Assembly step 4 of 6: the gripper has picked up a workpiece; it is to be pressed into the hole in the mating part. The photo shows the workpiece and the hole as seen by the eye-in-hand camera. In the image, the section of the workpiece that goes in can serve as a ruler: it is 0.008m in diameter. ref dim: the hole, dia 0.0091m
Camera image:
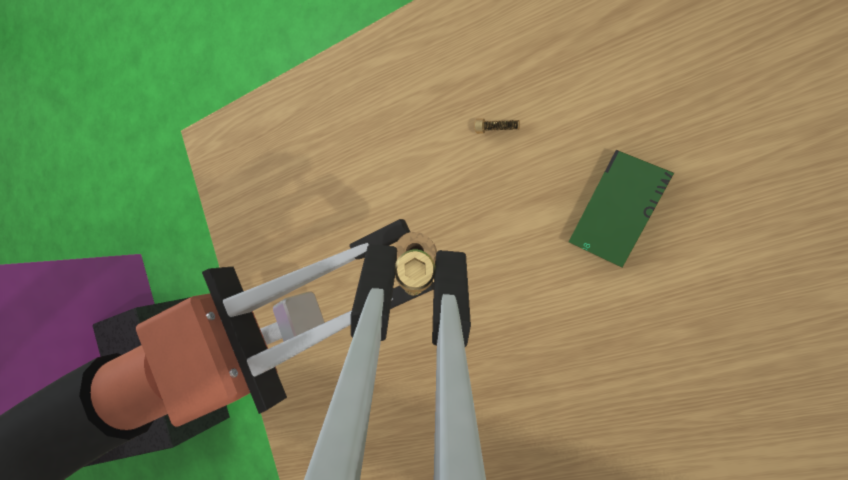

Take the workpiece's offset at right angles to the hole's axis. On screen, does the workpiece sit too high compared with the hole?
No
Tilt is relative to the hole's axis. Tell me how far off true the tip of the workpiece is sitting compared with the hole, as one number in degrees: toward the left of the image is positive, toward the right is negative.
3°
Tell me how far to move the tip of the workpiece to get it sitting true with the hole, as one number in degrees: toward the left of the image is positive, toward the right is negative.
-3°
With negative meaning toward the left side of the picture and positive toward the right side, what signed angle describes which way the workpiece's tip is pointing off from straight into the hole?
-3°
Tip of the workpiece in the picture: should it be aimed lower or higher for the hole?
higher
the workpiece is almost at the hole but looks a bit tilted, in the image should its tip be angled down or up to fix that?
its tip should be angled up.
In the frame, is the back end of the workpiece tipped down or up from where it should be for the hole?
up
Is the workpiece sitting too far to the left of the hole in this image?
No
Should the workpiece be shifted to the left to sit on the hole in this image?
Yes
